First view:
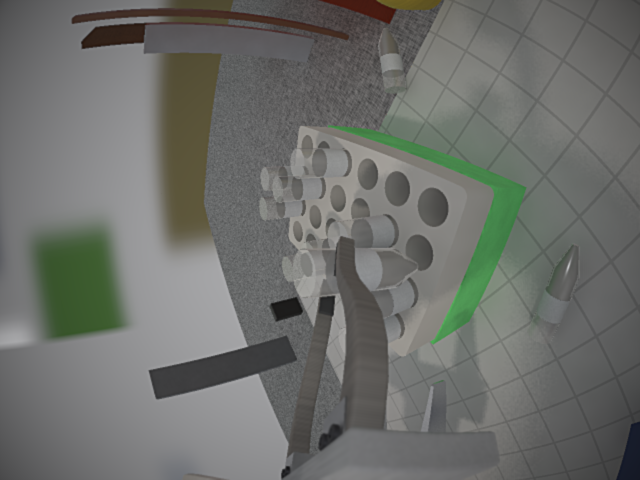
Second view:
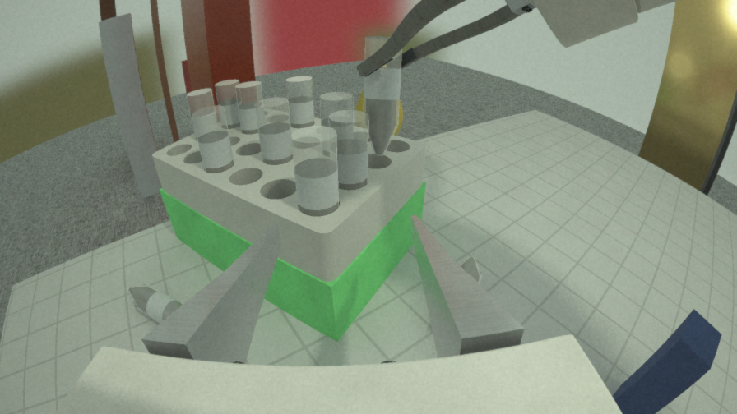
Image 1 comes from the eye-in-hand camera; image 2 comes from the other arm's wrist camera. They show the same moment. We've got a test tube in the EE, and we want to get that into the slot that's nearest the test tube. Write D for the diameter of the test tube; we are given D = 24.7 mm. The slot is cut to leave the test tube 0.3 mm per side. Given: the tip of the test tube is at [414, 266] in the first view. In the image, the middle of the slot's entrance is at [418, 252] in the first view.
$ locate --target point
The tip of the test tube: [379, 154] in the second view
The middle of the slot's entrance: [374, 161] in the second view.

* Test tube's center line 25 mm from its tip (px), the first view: [388, 268]
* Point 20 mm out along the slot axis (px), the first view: [399, 258]
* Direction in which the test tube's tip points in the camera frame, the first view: [0.86, 0.02, 0.51]
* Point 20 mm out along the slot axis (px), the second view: [375, 136]
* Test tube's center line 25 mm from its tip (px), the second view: [380, 120]
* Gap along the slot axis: 9 mm
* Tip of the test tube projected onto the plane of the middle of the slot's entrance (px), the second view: [378, 165]
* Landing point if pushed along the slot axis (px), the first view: [423, 263]

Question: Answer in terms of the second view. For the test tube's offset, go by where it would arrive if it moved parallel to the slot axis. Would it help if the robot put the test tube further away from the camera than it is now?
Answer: Yes

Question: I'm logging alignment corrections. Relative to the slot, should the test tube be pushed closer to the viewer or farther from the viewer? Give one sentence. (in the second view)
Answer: It should be pushed farther from the viewer.

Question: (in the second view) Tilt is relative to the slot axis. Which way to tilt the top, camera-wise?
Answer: Toward the camera.

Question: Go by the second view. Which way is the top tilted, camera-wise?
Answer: Away from the camera.

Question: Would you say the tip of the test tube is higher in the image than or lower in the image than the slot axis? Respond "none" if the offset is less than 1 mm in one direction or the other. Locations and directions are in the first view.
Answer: Lower
